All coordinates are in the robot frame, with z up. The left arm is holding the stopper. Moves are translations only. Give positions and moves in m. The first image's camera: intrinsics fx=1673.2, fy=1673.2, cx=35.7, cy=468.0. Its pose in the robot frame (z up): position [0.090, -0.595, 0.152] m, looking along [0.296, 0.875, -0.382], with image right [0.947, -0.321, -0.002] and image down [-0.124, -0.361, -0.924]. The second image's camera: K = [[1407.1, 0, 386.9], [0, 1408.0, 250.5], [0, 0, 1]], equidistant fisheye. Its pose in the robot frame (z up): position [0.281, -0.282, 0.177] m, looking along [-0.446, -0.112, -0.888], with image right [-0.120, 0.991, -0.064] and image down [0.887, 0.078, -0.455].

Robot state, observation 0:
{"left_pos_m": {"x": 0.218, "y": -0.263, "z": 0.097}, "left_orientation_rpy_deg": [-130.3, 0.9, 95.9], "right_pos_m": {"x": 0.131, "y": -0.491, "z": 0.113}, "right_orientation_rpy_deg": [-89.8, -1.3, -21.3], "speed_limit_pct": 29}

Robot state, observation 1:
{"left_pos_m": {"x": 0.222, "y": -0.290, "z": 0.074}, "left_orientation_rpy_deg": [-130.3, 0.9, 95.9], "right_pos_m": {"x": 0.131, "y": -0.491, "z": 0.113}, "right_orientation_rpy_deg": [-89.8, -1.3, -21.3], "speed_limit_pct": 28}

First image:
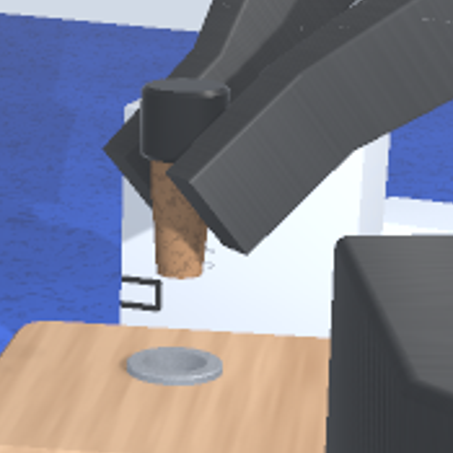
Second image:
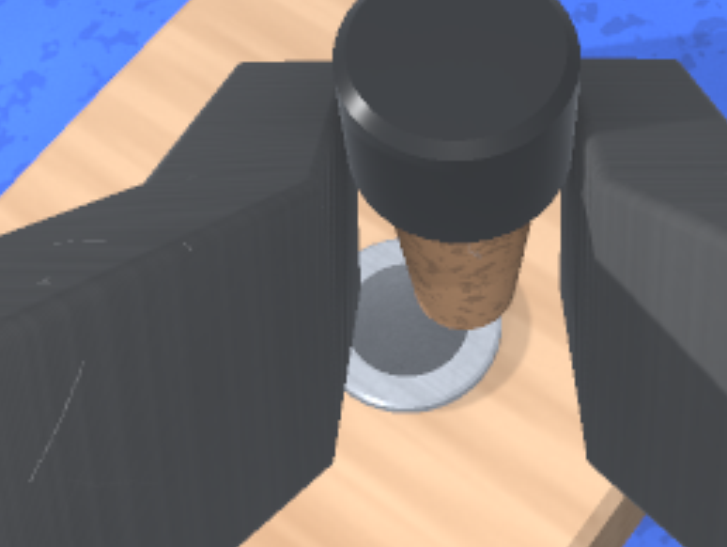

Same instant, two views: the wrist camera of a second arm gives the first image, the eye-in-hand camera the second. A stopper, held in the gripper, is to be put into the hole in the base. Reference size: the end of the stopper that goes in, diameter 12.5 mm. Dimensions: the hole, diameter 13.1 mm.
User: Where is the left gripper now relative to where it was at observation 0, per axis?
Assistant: {"x": 0.004, "y": -0.027, "z": -0.023}
